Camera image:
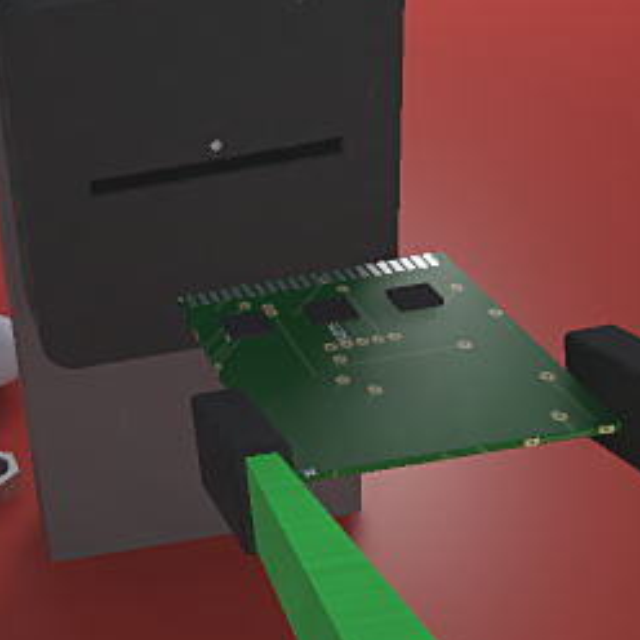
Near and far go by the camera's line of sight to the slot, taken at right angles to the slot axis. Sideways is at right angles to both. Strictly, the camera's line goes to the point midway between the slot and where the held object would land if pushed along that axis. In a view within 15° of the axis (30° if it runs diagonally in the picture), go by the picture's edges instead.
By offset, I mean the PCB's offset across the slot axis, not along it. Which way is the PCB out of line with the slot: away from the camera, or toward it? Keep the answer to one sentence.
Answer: It is out of line away from the camera.

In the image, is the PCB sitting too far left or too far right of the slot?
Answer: Right

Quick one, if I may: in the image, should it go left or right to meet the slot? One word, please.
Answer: left
